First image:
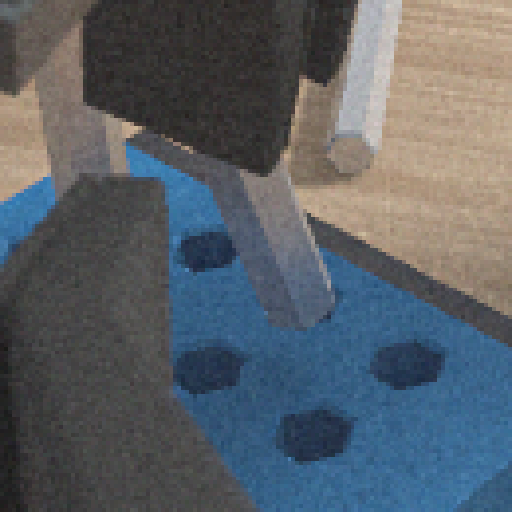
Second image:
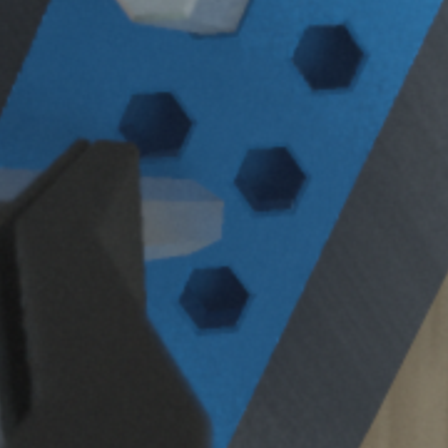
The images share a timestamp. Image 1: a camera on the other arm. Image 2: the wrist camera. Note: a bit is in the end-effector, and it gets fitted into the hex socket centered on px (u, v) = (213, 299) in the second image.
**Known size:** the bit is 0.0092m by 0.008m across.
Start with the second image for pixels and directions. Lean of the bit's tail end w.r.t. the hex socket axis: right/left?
left
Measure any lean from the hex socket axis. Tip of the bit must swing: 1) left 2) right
1
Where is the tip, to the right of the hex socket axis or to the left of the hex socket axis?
left
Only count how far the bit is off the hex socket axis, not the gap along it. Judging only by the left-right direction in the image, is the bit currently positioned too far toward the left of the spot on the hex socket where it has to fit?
Yes
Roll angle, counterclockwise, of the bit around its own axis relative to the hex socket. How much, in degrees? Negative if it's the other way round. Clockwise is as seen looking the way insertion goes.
22
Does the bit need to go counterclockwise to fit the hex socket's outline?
No
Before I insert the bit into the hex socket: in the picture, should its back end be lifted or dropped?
Dropped
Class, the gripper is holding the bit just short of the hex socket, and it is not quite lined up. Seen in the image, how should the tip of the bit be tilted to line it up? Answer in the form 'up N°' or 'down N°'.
up 8°
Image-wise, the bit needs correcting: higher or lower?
Lower
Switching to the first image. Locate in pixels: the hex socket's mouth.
(406, 360)
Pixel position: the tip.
(301, 305)
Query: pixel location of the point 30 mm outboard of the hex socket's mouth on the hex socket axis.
(399, 147)
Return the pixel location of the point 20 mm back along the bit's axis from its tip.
(252, 187)
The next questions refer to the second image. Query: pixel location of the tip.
(192, 217)
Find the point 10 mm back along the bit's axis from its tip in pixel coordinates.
(162, 218)
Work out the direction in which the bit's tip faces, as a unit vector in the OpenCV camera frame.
[0.13, -0.04, 0.99]
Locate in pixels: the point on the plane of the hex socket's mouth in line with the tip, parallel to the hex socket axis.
(199, 208)
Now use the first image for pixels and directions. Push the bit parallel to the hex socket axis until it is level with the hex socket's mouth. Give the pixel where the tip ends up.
(305, 351)
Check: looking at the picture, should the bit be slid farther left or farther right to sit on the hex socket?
Farther right
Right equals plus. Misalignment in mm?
-12.0 mm
